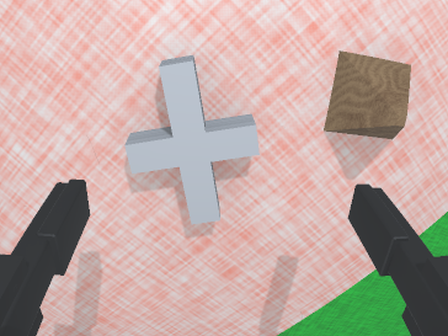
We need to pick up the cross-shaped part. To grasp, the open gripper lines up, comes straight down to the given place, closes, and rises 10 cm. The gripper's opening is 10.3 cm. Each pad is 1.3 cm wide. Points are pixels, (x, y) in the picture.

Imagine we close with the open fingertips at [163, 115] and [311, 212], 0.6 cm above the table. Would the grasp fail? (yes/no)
yes
